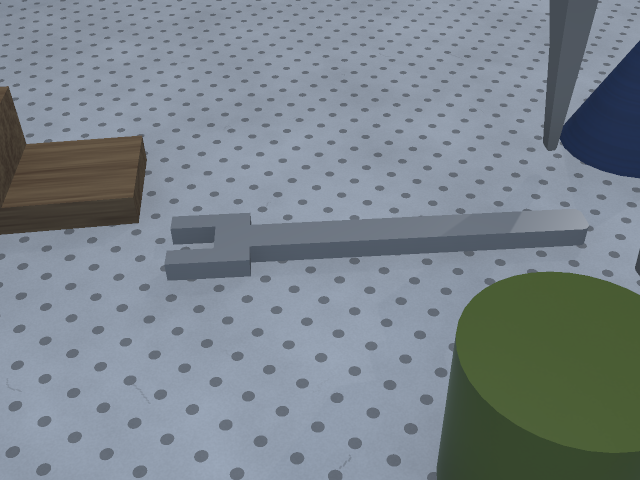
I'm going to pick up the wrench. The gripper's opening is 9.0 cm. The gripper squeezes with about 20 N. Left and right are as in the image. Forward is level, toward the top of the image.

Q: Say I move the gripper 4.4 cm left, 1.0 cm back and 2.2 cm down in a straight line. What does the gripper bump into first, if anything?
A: The table
